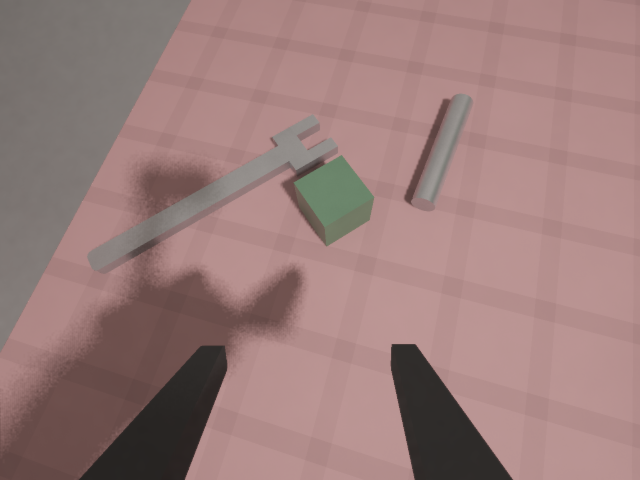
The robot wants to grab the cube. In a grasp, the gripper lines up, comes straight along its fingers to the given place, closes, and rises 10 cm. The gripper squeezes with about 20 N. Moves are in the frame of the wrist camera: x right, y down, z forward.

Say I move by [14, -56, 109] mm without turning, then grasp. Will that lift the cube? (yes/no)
no

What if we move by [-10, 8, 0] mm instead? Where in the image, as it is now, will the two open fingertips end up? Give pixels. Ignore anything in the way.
[196, 378] and [360, 377]

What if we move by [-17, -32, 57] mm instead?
[220, 254] and [333, 252]

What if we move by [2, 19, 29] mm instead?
[248, 378] and [381, 378]

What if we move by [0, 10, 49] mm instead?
[252, 343] and [370, 342]

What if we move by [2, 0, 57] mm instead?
[258, 319] and [371, 318]

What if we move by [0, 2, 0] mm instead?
[226, 362] and [390, 361]

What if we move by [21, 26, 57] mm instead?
[297, 372] and [411, 371]

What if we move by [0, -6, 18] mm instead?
[237, 325] and [381, 323]
